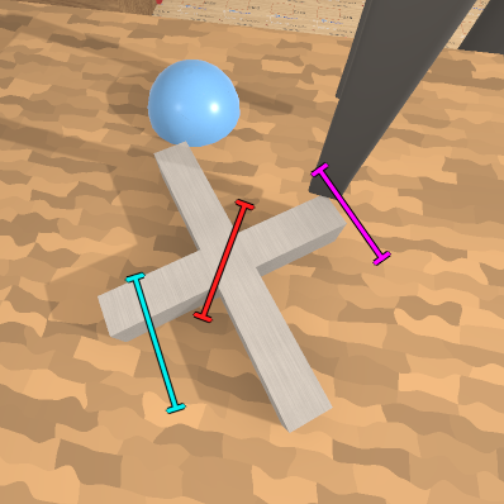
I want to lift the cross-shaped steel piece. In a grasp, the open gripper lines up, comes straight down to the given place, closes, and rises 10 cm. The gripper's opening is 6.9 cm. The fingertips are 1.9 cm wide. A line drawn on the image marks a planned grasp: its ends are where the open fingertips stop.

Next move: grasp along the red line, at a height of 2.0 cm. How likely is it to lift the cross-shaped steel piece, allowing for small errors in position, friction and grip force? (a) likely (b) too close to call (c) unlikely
a
